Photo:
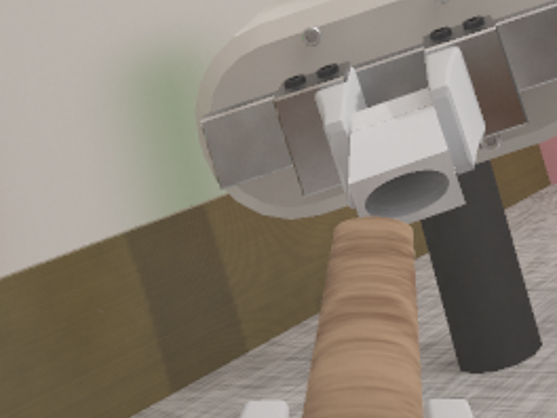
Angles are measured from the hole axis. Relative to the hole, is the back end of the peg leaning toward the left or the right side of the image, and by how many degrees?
Toward the left side, 2 degrees

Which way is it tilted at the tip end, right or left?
right

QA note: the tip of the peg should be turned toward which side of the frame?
Left

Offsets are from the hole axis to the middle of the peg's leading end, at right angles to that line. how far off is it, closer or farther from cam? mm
farther, 4.2 mm

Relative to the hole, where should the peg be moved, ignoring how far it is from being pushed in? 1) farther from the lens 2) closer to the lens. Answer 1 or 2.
2

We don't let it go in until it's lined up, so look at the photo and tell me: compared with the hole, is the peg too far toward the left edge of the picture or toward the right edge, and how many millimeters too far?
Toward the left edge, 5.8 mm

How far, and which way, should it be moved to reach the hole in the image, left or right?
5.8 mm right

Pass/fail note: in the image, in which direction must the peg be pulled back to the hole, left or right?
Right

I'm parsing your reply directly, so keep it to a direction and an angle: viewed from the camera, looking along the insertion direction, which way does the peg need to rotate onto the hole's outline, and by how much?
counterclockwise 19°
